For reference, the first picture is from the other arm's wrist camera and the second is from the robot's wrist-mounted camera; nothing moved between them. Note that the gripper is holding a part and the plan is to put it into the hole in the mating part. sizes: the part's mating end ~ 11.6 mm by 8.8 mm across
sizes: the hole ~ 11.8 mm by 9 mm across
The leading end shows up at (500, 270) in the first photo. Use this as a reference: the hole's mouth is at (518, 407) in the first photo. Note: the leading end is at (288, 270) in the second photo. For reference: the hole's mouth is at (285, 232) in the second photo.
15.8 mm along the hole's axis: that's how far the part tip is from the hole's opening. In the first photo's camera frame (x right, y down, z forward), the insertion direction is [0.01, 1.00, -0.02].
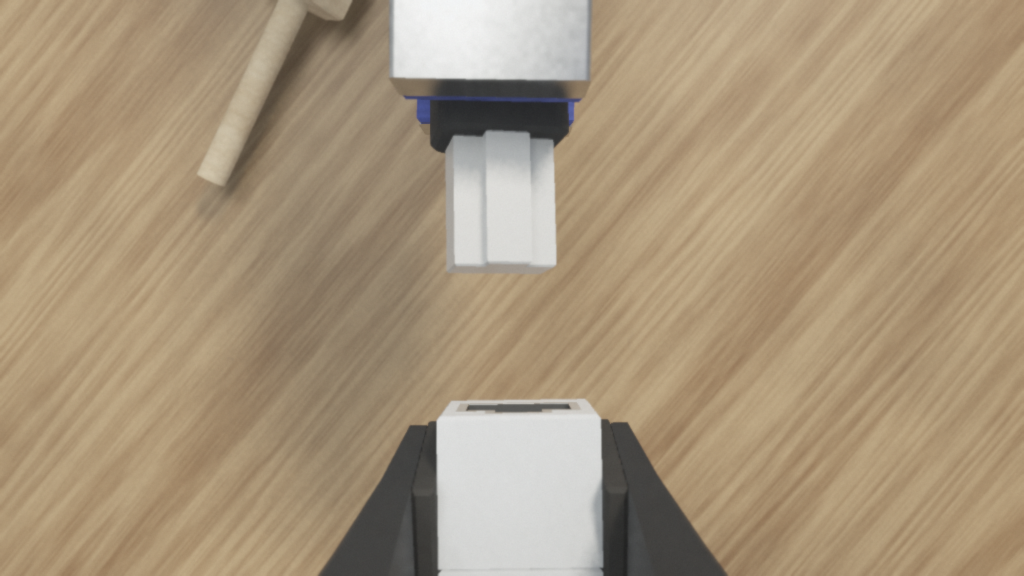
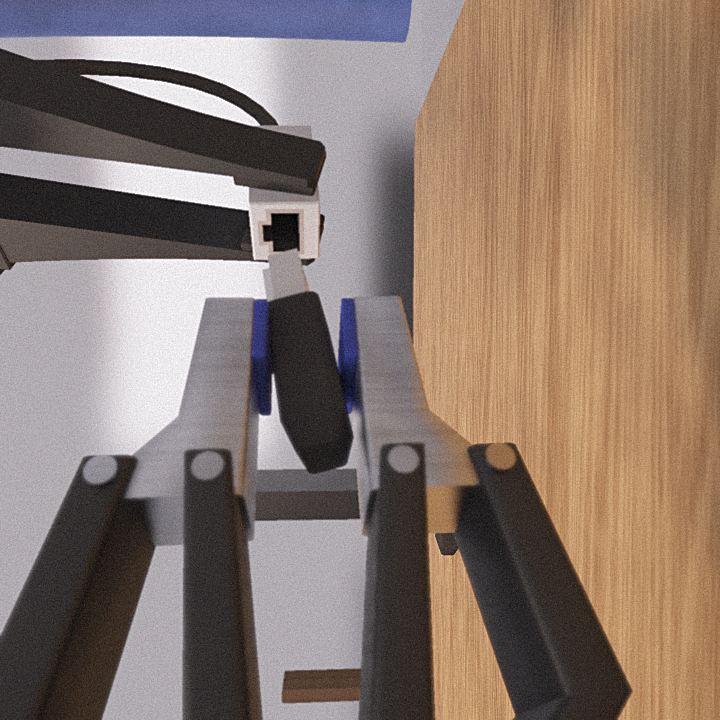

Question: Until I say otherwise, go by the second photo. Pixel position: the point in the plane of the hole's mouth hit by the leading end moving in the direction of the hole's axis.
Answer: (286, 226)
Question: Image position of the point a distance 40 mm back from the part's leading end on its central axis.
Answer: (316, 416)
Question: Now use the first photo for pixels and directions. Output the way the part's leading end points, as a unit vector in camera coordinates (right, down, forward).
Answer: [0.02, 0.99, -0.11]
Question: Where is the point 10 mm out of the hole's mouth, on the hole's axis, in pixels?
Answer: (517, 320)
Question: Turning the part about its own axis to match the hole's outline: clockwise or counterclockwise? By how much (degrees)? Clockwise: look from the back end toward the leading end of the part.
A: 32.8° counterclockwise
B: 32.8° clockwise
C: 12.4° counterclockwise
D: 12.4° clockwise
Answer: D
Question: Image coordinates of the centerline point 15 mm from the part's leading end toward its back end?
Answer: (498, 143)
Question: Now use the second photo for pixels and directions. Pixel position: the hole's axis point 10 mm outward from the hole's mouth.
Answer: (287, 259)
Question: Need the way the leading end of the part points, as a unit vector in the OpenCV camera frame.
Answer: [-0.20, -0.76, 0.61]
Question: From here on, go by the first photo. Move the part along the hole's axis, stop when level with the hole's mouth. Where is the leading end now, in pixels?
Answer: (502, 407)
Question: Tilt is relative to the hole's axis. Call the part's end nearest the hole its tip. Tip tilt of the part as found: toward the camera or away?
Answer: As found, the tip is tilted 5.0° toward the camera.
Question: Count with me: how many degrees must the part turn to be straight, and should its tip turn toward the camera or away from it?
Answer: 5.0 degrees, away from the camera.
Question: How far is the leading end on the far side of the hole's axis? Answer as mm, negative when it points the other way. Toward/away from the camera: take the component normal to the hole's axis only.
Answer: 0.2
